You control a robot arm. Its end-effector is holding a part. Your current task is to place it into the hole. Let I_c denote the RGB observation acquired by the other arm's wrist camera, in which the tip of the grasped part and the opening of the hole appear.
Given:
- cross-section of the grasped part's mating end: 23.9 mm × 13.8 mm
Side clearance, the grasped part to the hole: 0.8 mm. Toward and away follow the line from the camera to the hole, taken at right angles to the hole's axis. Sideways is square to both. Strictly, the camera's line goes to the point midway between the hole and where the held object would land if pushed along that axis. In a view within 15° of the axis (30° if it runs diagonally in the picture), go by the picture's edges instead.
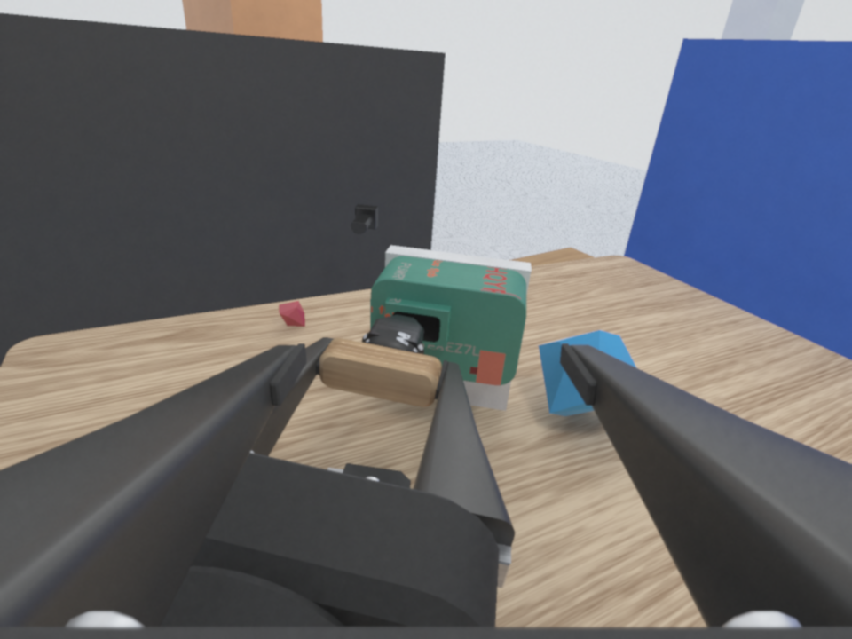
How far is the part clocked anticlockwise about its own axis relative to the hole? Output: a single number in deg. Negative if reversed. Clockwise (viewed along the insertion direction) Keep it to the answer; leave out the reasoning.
-3

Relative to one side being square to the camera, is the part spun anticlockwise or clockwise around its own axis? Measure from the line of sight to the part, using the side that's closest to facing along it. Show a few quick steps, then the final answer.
Across its tip, its midline runs from [394, 319] to [414, 323]
Square to the camera, that would run from [395, 317] to [413, 325]
So it's rolled about 16° anticlockwise
So: anticlockwise

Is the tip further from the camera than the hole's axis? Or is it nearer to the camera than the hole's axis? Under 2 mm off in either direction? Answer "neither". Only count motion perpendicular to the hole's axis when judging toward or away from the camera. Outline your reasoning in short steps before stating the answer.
Tip at [404, 321], hole at [415, 326]
Gap along the axis ≈ 5.3 mm
Pushed straight in, it lands at [406, 316]
Its miss has a component of 5.6 px nearer to the camera
Scale that way ≈ 1.66 px/mm
Offset = 5.6 / 1.66 = 3.4 mm
So: nearer

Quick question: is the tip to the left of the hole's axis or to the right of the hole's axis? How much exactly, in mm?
6.4 mm left

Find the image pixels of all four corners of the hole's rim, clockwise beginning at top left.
[392, 310], [441, 317], [439, 343], [391, 336]

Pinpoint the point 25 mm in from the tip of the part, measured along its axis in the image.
[392, 346]

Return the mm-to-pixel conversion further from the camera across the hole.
1.7

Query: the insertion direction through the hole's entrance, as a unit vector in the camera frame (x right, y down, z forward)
[0.17, -0.46, 0.87]

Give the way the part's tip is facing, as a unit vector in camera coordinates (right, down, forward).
[0.17, -0.46, 0.87]

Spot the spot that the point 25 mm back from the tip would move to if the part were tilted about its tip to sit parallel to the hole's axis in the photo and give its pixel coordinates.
[392, 346]

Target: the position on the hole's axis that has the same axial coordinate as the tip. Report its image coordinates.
[413, 331]

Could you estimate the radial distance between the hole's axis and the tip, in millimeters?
7.2

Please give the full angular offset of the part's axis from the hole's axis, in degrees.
0
